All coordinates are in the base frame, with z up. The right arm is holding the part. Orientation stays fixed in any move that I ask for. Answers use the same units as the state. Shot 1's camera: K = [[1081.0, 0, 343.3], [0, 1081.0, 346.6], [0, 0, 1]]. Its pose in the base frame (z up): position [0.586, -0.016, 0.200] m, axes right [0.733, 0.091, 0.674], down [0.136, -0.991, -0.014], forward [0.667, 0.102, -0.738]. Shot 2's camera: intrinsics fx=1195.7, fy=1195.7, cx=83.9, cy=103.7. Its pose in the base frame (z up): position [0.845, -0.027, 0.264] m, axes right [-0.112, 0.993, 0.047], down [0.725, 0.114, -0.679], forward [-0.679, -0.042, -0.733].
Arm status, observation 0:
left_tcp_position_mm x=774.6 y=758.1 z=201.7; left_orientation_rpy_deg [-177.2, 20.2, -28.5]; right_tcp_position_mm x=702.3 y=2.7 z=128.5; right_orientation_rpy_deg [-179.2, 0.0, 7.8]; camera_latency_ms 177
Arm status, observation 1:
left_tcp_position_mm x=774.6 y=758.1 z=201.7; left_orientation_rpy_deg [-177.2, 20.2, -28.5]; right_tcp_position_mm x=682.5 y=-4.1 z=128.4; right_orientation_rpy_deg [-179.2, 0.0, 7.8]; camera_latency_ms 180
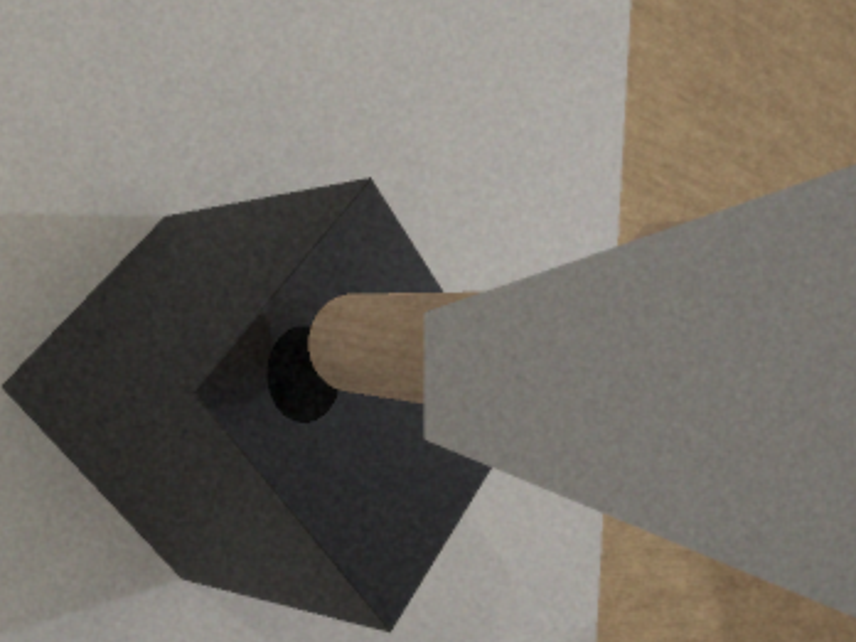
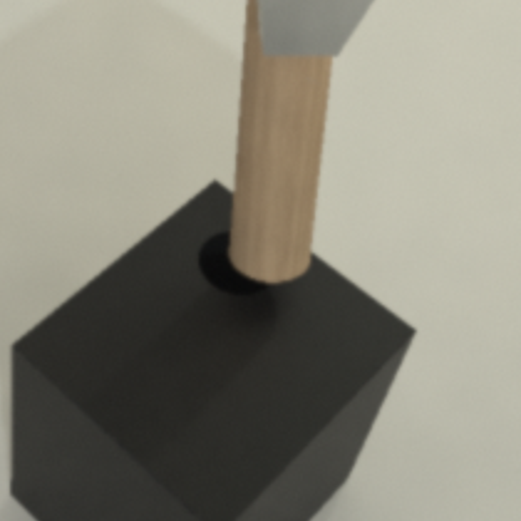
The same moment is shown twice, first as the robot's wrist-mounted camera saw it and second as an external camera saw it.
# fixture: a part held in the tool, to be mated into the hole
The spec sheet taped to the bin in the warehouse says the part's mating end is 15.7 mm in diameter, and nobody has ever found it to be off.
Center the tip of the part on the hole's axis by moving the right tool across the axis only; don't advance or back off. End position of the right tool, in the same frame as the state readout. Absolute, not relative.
x=679.0 y=-9.7 z=128.4
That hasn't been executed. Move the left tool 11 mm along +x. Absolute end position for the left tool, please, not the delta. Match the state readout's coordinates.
x=785.6 y=758.1 z=201.7
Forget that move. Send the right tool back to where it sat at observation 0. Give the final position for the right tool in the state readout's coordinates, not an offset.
x=702.3 y=2.7 z=128.5
